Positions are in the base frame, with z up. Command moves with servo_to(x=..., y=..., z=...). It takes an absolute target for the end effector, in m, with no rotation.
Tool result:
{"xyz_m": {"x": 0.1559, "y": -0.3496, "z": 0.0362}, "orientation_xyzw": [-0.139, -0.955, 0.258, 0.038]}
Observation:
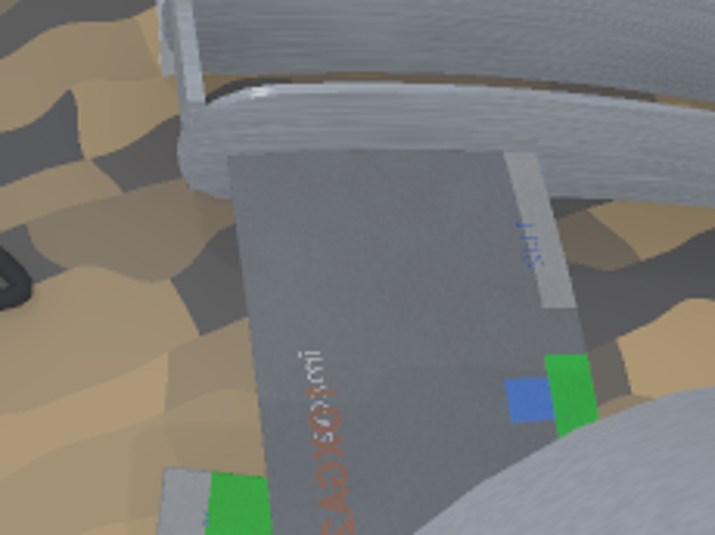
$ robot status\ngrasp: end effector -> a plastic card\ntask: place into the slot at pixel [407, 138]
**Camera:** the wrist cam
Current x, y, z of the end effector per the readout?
{"x": 0.1559, "y": -0.3496, "z": 0.0362}

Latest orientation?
[-0.139, -0.955, 0.258, 0.038]

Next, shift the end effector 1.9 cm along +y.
servo_to(x=0.1559, y=-0.3306, z=0.0362)
